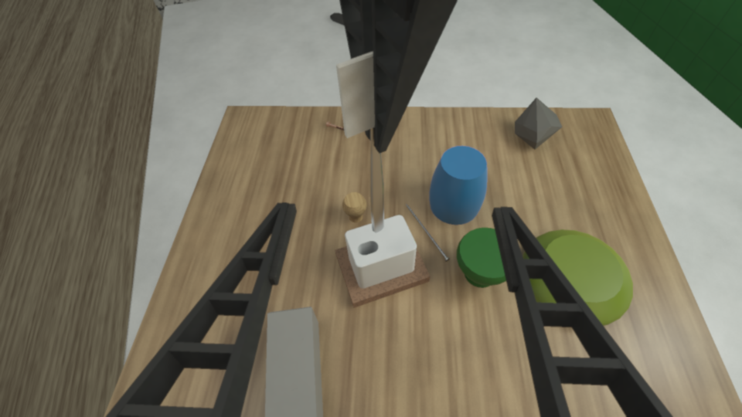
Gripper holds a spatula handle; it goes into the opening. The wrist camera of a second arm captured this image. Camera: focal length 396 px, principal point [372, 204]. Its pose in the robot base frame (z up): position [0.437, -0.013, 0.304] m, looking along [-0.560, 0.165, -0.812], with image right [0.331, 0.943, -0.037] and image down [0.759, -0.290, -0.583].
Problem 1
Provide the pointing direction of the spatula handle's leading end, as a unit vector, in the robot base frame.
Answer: [-0.05, 0.01, -1.00]

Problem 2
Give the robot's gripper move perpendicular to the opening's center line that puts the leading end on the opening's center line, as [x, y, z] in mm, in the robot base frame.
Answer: [-2.9, -7.6, 0.0]

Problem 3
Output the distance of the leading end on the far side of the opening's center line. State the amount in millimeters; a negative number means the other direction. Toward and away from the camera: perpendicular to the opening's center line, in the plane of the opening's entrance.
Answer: -0.7

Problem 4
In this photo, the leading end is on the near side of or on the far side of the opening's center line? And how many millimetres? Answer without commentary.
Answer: Near side, 0.7 mm

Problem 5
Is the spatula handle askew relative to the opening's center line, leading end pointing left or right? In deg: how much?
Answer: 0°

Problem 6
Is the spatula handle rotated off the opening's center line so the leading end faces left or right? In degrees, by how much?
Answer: 0°

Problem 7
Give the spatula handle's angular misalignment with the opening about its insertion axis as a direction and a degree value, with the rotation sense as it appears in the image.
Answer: anticlockwise 8 deg

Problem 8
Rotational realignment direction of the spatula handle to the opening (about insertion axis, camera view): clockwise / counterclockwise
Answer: clockwise

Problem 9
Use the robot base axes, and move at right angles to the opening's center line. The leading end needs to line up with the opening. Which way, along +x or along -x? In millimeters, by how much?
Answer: -x, 2.9 mm

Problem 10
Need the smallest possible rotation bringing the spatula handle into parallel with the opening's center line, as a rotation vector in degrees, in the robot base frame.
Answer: [0, -3, 0]

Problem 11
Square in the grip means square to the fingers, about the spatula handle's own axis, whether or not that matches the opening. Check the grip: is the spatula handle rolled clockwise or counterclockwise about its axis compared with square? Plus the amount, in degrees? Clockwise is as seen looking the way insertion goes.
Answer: 0°

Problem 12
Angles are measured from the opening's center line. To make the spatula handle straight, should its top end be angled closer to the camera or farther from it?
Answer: It should be angled farther from the camera.

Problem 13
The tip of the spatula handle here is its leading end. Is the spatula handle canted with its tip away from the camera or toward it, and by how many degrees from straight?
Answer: Tip away from the camera, 3°

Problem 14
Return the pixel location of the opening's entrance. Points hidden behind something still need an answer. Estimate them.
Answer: [368, 247]

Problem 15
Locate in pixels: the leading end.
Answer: [378, 230]

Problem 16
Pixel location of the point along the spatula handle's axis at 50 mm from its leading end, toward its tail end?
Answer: [376, 188]

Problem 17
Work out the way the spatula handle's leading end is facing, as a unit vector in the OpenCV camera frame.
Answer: [0.03, 0.54, 0.84]

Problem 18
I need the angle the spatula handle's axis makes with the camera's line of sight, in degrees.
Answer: 29°

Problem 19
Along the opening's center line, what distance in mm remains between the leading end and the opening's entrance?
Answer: 24.5 mm

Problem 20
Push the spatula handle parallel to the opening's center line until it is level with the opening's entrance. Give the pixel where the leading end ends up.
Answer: [379, 248]

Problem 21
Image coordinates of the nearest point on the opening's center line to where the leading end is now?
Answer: [366, 230]
